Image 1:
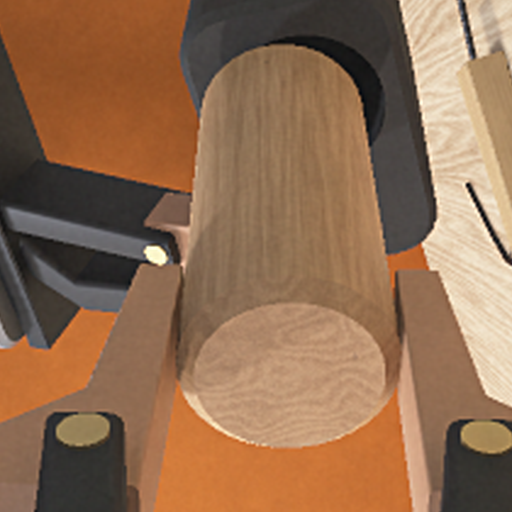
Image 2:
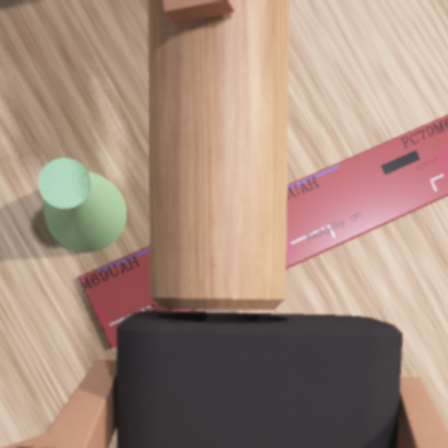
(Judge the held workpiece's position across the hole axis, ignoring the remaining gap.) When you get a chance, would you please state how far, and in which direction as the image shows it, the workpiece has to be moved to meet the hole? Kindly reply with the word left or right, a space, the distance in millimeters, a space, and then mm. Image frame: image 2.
right 1 mm
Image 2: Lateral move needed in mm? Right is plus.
1 mm
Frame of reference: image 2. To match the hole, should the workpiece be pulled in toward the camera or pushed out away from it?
Pushed out
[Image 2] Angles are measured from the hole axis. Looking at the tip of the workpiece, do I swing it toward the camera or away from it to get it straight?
Away
